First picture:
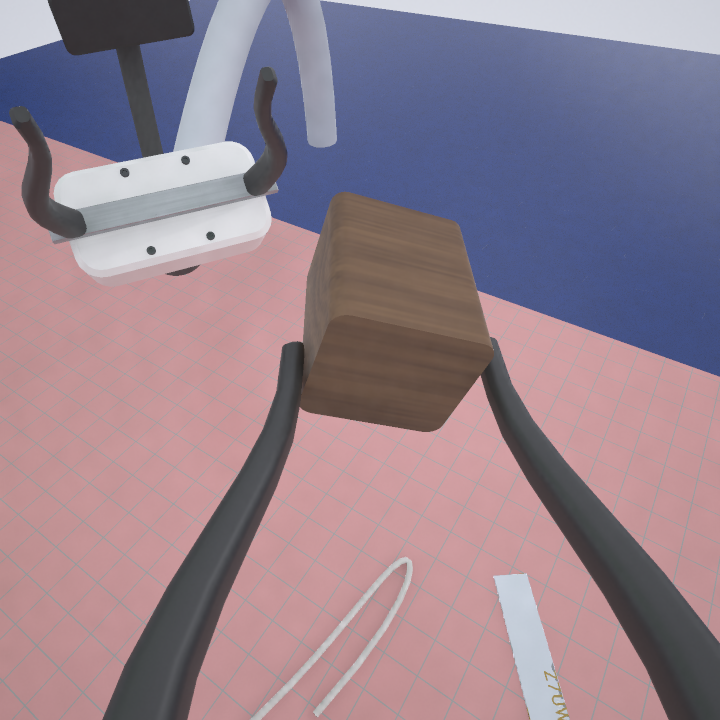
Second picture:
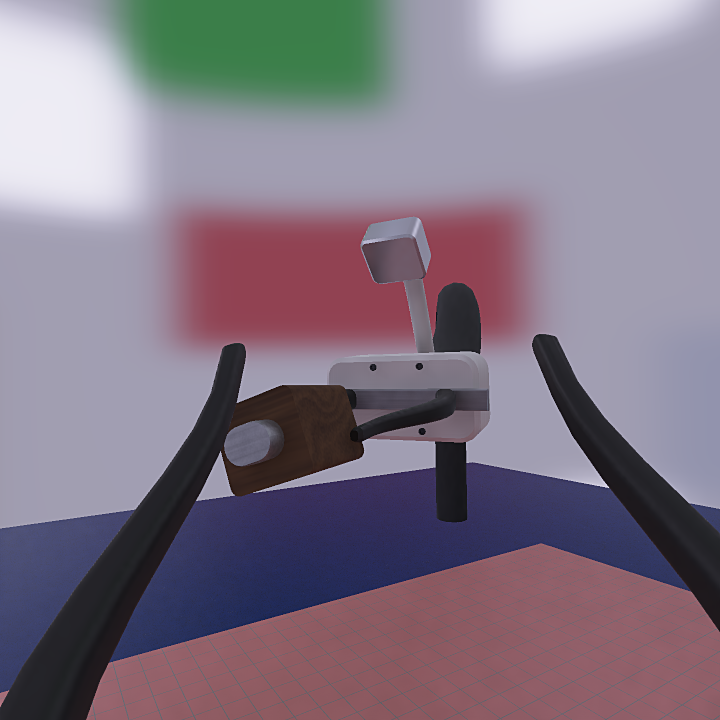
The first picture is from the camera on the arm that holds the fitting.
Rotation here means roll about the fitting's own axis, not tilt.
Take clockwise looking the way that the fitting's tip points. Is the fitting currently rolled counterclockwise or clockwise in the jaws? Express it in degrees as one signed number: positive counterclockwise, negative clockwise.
-19

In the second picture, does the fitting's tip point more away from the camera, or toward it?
Toward

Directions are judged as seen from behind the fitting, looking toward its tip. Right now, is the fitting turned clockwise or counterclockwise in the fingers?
Clockwise
